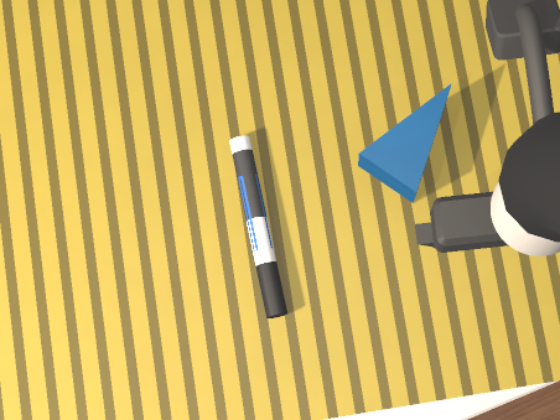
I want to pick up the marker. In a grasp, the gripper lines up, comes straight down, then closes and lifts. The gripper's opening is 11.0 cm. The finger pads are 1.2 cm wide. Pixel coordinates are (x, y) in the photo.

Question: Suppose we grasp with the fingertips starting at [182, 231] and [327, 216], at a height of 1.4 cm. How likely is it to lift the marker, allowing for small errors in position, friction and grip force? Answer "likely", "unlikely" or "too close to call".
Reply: unlikely
